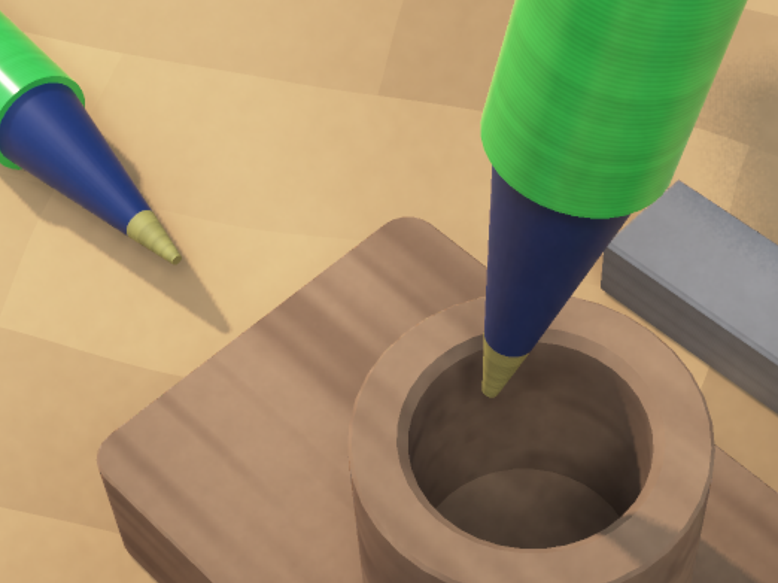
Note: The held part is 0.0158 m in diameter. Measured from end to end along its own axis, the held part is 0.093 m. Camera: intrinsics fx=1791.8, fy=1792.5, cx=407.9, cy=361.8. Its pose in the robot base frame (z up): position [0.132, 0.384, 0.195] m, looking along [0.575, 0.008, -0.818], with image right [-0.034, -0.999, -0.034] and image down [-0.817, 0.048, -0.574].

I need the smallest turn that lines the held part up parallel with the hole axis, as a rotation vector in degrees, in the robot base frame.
[-12, -2, 0]

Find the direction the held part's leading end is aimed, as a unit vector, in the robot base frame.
[-0.03, 0.21, -0.98]

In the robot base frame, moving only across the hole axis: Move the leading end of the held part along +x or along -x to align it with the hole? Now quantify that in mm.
0.6 mm -x

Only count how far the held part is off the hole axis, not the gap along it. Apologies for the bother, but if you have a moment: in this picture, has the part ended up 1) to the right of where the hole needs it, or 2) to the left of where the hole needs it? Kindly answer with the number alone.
2

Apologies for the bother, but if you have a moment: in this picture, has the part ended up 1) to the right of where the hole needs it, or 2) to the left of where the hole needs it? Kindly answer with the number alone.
2

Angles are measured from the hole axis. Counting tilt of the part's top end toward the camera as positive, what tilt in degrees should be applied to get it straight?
3°

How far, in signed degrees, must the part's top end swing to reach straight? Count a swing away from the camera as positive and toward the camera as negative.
-3°
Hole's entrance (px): [530, 435]
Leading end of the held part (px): [490, 390]
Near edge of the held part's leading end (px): [490, 397]
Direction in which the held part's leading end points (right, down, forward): [-0.17, 0.60, 0.78]
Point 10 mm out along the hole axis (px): [532, 376]
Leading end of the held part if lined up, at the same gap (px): [532, 393]
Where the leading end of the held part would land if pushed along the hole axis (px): [490, 432]
